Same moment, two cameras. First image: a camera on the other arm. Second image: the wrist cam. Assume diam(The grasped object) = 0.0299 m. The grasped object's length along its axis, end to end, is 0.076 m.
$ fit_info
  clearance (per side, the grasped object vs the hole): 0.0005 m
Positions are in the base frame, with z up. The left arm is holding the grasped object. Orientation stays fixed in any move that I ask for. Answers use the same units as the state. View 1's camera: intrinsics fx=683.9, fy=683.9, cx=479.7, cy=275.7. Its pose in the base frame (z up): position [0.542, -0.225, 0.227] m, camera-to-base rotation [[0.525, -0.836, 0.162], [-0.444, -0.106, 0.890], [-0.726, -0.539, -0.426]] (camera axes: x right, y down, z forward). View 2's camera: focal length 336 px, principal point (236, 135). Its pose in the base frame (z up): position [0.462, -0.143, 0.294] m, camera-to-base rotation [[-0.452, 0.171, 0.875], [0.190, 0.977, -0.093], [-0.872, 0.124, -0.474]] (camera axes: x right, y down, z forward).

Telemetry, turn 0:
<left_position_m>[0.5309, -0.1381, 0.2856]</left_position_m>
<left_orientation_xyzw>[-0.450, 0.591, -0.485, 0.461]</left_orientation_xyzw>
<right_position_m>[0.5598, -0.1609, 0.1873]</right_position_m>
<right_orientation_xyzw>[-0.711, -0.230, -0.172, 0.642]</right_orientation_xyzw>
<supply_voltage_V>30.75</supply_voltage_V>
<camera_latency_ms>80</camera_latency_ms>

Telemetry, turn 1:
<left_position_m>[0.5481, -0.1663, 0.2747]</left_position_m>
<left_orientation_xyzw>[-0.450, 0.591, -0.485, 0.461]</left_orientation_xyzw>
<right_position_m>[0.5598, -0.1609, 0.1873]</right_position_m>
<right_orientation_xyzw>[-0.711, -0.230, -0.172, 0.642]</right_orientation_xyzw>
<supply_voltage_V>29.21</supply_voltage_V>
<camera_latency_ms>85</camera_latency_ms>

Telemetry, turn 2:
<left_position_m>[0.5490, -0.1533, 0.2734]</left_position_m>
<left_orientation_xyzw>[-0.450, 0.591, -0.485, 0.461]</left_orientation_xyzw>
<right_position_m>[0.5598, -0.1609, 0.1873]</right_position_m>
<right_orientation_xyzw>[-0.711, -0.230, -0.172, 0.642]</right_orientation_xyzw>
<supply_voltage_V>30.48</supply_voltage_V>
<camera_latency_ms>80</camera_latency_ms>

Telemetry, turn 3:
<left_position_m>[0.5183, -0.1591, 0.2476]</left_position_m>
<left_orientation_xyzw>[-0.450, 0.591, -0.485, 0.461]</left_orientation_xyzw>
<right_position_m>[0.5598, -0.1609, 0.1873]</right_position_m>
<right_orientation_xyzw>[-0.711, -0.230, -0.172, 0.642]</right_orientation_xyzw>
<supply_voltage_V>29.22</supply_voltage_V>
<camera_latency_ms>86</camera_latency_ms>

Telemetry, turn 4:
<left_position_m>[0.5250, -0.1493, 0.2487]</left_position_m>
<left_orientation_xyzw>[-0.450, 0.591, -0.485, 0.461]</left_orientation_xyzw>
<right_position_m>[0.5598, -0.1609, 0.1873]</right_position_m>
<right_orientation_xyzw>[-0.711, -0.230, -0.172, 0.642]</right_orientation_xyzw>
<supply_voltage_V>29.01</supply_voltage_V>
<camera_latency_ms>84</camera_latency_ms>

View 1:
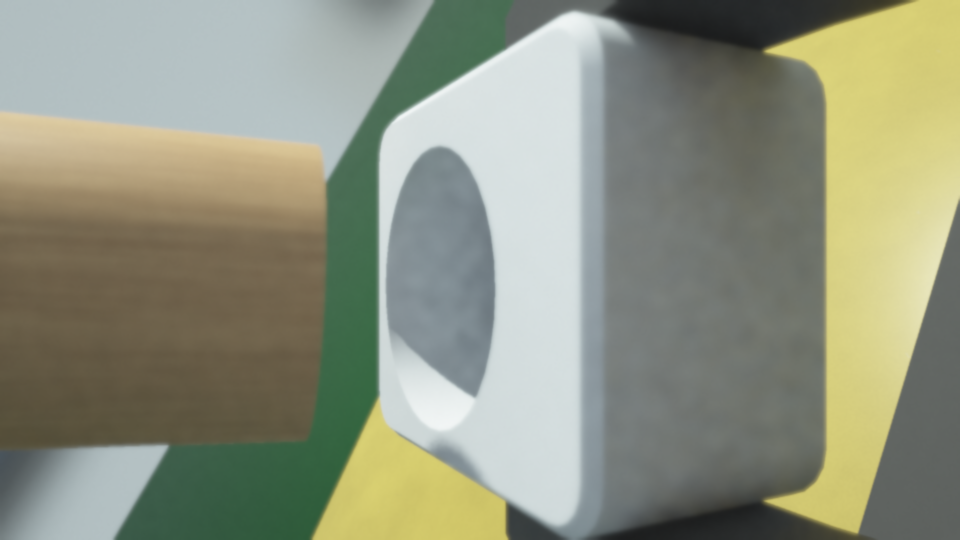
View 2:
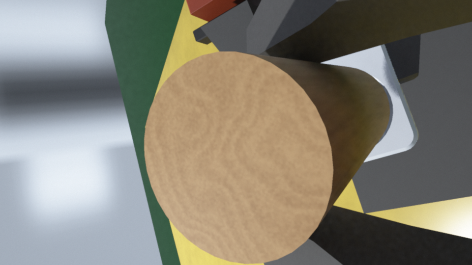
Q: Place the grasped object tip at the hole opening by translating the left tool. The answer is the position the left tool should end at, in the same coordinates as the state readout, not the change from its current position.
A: [0.5325, -0.1500, 0.2378]
